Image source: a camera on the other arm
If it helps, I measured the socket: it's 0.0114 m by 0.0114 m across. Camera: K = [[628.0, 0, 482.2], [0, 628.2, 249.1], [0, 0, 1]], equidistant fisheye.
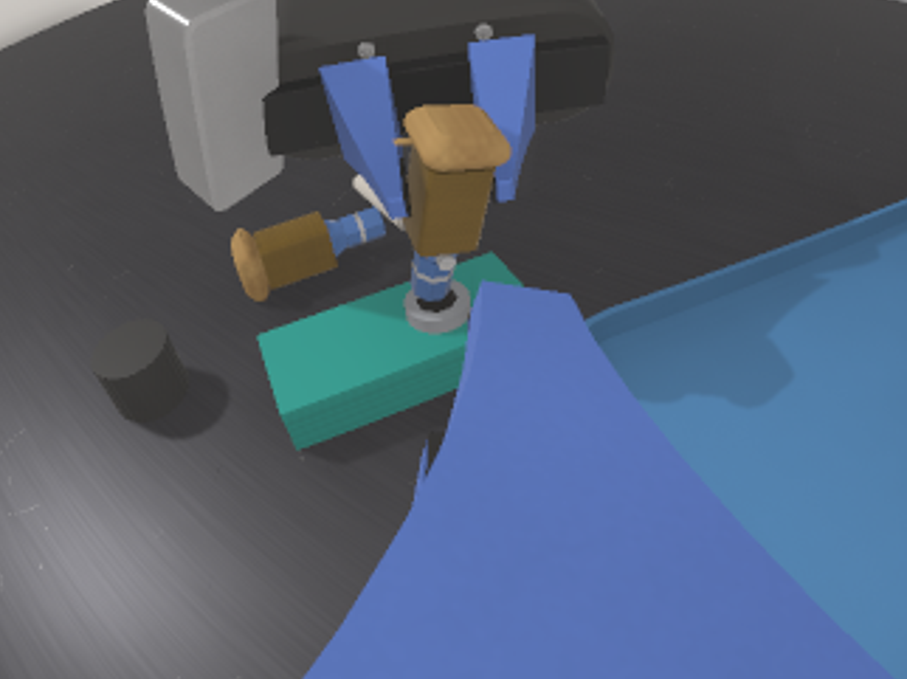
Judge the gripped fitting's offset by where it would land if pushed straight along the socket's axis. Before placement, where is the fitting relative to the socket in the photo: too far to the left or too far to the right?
It's too far to the left.
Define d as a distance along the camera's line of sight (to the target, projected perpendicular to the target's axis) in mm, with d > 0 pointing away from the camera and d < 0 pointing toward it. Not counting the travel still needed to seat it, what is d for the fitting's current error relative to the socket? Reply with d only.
3.8
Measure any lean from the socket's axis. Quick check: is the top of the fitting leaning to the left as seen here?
No.
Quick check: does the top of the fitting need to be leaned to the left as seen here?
Yes.
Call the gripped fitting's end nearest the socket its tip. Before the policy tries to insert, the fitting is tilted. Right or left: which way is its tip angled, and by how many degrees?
Left, 13.6 degrees
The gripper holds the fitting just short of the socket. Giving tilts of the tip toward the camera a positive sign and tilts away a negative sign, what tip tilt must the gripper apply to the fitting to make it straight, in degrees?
+7.5°
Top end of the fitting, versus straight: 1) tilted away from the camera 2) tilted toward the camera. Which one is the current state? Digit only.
2
